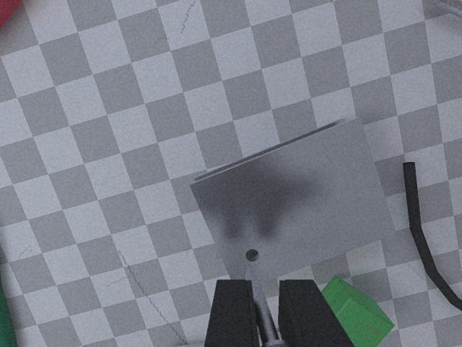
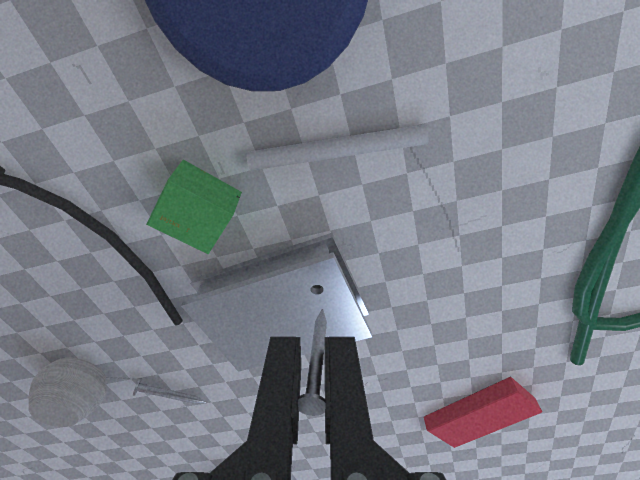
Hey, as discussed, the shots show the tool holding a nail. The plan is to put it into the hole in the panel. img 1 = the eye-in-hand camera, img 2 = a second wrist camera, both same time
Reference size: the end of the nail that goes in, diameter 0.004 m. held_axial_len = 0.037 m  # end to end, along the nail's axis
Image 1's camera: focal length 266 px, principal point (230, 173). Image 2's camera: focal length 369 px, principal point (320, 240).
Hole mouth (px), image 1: (252, 255)
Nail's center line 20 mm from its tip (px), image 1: (260, 305)
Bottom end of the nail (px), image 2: (322, 309)
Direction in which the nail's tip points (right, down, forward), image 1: [-0.09, -0.19, 0.98]
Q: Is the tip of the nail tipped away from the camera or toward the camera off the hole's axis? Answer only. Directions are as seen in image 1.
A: Toward
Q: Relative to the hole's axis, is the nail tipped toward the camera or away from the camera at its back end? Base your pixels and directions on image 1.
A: Away
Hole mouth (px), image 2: (317, 289)
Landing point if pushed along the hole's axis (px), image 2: (322, 291)
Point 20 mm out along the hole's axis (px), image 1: (257, 287)
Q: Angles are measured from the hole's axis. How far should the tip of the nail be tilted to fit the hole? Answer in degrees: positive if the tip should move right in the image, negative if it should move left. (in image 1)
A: +5°
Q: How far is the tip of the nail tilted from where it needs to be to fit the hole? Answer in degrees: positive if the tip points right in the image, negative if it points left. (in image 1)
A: -5°
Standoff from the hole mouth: 9.2 mm
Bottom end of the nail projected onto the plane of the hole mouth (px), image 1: (247, 253)
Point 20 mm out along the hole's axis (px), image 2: (316, 331)
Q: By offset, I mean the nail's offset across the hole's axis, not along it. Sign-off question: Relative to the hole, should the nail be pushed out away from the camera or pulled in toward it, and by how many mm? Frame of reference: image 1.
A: Out away from the camera, 1.2 mm
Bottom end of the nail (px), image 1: (248, 265)
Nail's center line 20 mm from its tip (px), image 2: (317, 355)
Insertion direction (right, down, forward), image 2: [0.00, -0.58, 0.82]
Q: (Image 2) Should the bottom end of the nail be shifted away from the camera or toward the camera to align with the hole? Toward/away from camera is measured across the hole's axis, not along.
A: Toward
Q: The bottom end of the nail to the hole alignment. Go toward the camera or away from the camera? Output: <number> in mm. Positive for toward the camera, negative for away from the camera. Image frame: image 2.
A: 0.9
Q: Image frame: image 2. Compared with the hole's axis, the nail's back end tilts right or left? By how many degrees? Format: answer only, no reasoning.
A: 5 degrees left
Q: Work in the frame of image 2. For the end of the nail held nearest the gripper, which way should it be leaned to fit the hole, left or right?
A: right
